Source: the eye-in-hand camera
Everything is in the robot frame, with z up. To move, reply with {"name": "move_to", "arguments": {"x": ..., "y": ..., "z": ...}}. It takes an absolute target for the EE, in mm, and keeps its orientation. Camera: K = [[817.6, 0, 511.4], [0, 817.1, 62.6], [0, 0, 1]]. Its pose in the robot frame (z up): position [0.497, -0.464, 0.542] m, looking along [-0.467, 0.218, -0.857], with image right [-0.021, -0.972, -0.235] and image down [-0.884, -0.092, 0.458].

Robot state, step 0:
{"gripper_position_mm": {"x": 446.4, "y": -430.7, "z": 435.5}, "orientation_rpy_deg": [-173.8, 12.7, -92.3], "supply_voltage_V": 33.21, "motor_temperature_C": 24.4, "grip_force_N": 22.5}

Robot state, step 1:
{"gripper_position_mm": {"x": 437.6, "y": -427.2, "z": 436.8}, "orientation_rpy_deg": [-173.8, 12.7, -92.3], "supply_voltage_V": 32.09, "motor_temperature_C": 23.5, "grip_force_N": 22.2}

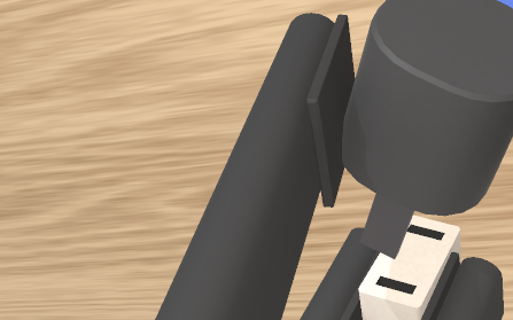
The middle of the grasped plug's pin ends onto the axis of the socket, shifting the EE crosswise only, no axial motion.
{"name": "move_to", "arguments": {"x": 437.6, "y": -429.3, "z": 435.7}}
